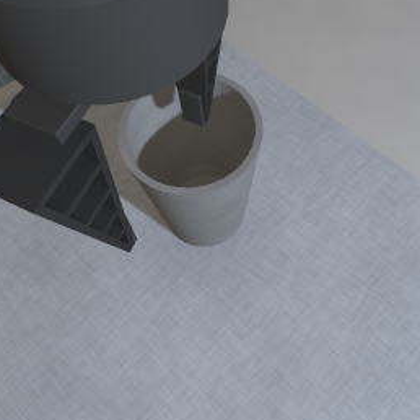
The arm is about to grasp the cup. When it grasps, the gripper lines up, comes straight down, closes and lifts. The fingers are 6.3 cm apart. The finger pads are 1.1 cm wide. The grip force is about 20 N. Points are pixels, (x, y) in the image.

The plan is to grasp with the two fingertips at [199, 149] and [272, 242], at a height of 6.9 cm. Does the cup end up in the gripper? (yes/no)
yes
